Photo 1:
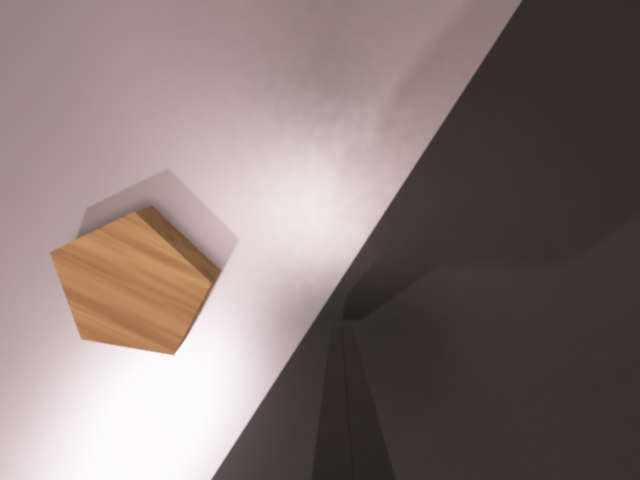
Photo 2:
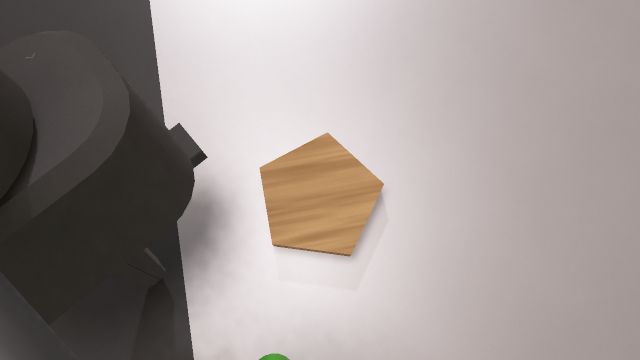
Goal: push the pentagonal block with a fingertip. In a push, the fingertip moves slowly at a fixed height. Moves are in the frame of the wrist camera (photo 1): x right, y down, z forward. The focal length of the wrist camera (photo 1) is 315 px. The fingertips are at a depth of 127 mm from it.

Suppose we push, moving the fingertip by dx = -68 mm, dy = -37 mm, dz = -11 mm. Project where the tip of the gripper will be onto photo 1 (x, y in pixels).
(158, 241)

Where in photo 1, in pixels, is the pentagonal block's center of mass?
(139, 284)

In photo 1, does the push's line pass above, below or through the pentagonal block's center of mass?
Above it

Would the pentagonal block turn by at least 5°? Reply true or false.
true
